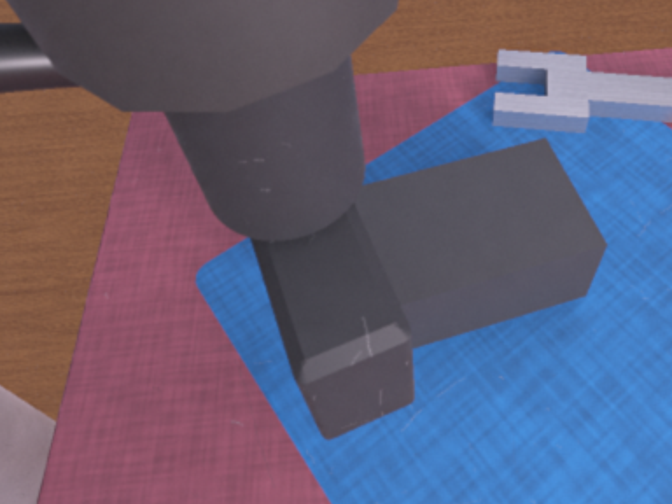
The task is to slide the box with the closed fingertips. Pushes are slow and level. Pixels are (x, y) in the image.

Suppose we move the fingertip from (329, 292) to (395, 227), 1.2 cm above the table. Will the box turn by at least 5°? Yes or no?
Yes
